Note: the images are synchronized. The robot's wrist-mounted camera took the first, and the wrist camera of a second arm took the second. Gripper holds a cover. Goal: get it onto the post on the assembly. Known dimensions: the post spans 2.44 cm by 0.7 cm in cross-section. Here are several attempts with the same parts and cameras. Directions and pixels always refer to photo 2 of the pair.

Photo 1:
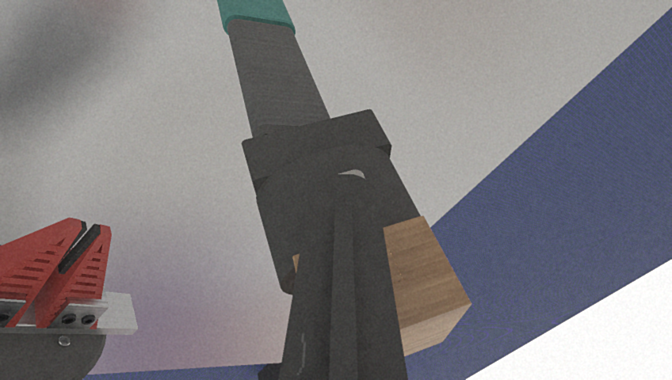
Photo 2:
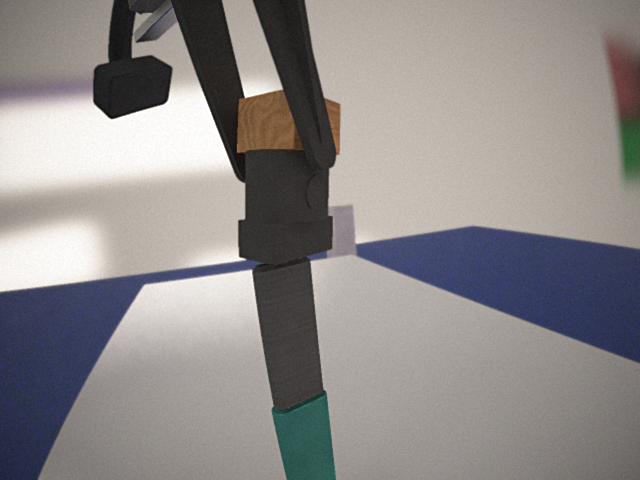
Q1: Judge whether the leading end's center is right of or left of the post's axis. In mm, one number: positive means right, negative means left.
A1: +2.8
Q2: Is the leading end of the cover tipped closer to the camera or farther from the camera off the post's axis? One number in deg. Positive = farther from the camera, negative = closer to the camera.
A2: +1
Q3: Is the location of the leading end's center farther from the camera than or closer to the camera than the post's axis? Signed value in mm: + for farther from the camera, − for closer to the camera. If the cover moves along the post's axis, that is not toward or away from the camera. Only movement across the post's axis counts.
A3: +1.5
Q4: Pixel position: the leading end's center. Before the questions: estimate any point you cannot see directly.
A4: (288, 253)

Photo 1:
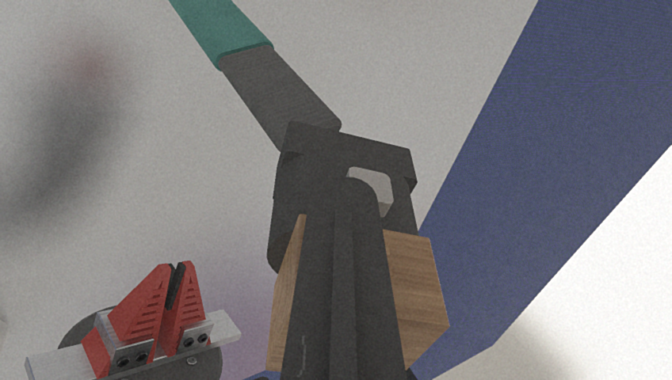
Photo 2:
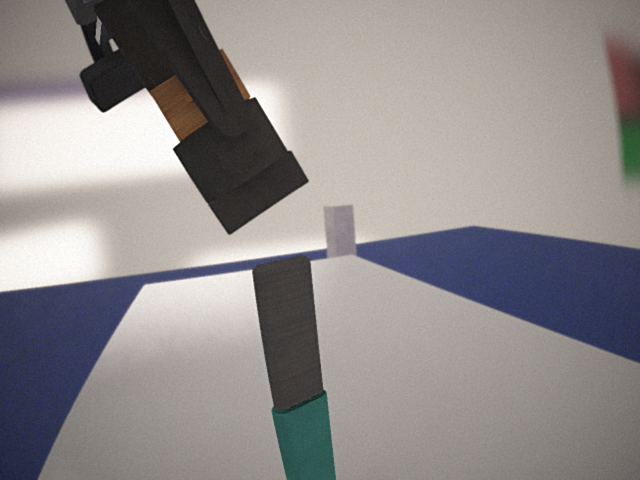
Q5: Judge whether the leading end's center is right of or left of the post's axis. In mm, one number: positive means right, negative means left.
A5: -3.9
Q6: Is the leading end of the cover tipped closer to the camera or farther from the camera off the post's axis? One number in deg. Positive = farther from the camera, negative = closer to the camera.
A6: +11
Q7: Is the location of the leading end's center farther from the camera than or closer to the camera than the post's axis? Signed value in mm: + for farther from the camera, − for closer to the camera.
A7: +6.4
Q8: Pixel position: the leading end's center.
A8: (265, 204)

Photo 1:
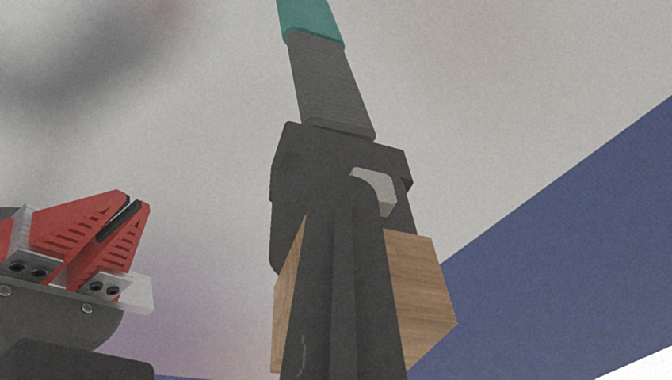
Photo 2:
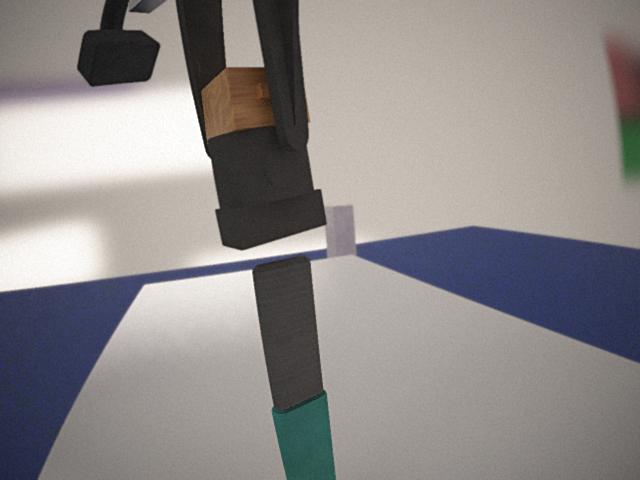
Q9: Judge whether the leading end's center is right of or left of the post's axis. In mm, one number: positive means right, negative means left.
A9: -1.3
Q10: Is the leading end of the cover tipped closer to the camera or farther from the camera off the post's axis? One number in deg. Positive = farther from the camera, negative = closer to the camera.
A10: +3
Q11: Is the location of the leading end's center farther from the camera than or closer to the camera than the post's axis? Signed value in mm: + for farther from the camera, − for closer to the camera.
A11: -2.6
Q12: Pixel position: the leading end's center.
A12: (275, 235)

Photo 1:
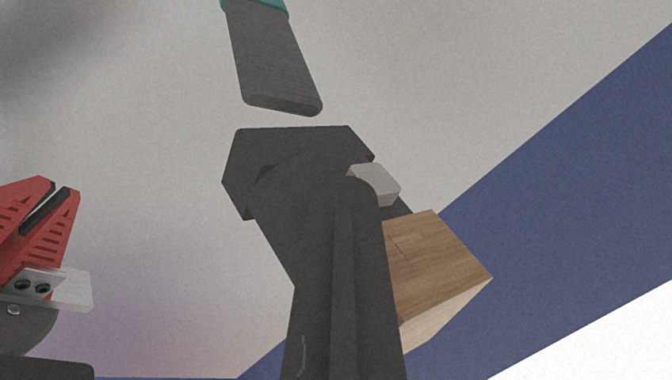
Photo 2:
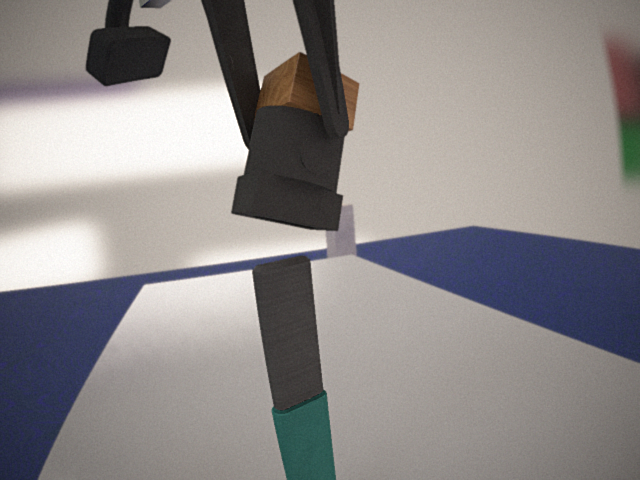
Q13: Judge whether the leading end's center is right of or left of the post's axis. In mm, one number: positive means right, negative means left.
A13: +2.7
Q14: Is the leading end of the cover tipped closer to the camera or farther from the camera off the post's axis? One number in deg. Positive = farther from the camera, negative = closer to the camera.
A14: -10
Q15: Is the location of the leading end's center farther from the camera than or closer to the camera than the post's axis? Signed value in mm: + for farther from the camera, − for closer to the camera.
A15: -4.8
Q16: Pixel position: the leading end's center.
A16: (285, 222)

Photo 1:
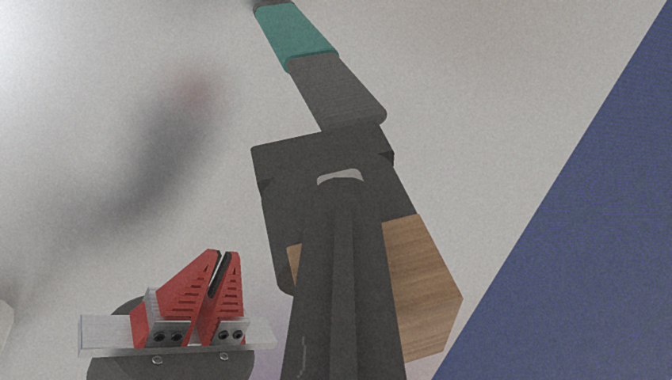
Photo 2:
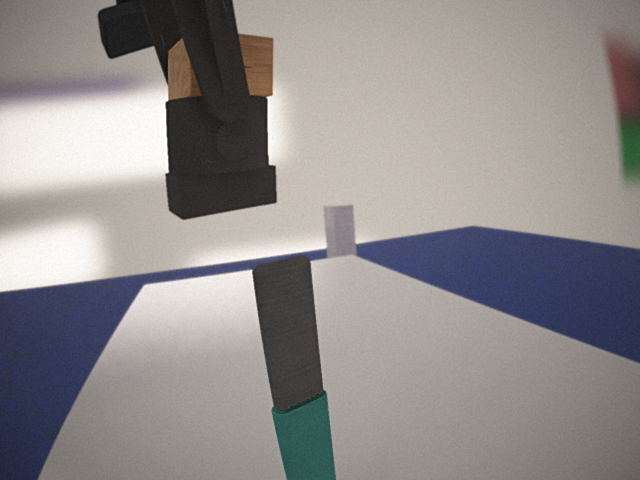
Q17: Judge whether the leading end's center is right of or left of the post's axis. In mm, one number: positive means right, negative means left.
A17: -19.1
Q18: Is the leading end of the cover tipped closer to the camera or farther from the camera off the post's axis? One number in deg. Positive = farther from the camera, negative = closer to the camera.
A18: +10
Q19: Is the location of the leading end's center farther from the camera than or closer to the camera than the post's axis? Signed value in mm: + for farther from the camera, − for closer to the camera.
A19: -3.6
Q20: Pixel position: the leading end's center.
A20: (222, 206)
